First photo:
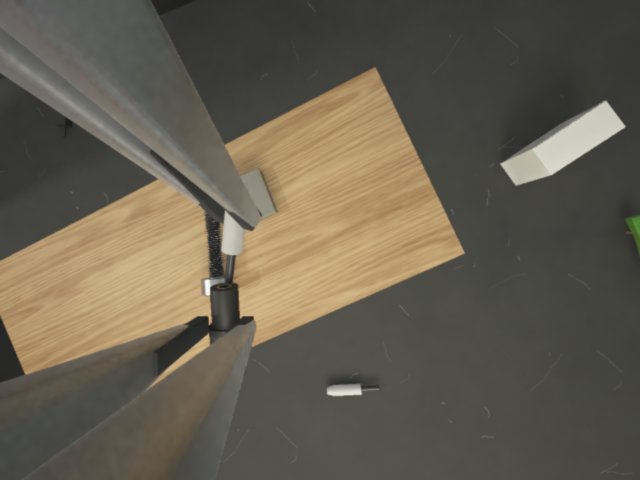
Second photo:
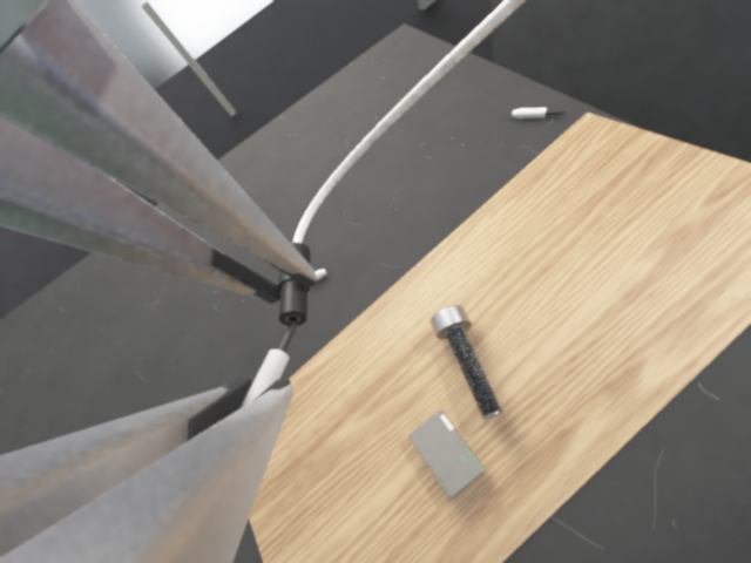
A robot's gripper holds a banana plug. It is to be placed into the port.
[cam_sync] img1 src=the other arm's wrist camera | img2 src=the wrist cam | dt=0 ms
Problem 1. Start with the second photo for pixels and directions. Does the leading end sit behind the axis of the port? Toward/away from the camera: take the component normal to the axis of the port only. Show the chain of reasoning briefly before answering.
The second photo: leading end at (293, 324), port at (293, 318)
The first photo: leading end at (228, 282), port at (224, 286)
Let g be the gap along the axis, d the offset away from the second photo's camera, and s the offset to the right in the second photo
s ≈ 0.5 mm
In the second photo it looks 2.8 mm out along the axis: 0.83 g + 0.56 d = 2.8
In the first photo it looks 2.2 mm across the axis (right is positive): 0.87 d - 0.5 s = 2.2
Solving: g = 1.5 mm, d = 2.8 mm
=> yes

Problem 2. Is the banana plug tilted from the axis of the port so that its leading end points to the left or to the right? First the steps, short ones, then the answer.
Leading end at (293, 324)
30 mm back along its center line: (267, 379)
If it were straight, that would be at (291, 383)
The difference has a component of 24.2 px to the left
At about 2.45 px/mm, that's 24.2 / 2.45 = 9.9 mm
Its tail end leans asin(9.9 / 30) = 19° that way, so its leading end points to the right
=> right

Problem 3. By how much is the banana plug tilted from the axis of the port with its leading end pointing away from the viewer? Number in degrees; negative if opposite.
+3
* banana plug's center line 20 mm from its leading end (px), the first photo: (232, 246)
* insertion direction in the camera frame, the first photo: [0.00, 0.99, 0.16]
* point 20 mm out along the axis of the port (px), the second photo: (291, 356)
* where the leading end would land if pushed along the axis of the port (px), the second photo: (294, 322)
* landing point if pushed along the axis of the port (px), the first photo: (228, 284)

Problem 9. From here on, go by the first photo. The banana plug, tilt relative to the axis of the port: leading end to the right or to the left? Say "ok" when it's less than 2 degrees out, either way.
left
